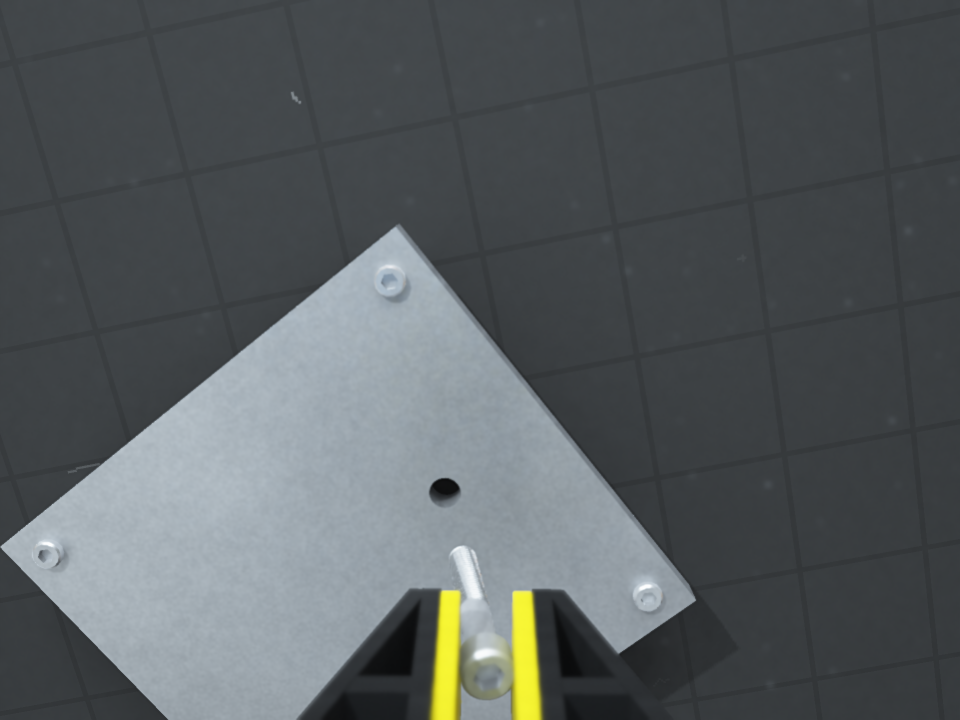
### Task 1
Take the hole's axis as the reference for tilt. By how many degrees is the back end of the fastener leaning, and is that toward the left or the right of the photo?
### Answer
7°, toward the right.
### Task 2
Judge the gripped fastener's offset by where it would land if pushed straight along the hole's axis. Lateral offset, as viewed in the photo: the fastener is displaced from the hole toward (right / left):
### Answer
Right
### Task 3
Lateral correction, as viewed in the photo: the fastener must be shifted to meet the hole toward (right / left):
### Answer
Left
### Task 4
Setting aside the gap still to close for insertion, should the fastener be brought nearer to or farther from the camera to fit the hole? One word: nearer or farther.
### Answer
nearer
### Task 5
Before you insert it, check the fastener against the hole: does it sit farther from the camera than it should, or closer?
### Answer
Farther
